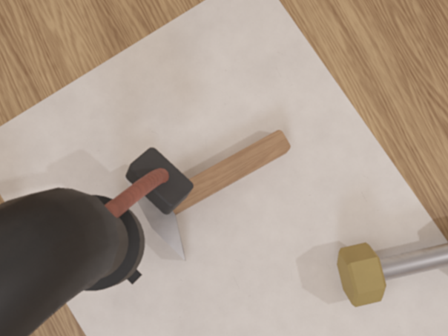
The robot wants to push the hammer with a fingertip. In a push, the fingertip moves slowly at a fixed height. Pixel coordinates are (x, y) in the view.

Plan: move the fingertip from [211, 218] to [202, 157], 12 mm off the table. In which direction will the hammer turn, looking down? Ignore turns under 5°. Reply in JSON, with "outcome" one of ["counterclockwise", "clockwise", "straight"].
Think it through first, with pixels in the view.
In the view, it goes mostly up.
The center of mass is at [162, 204].
The push's line passes right of the center of mass.
Pushing up, right of the center of mass, turns it counterclockwise.
Answer: {"outcome": "counterclockwise"}
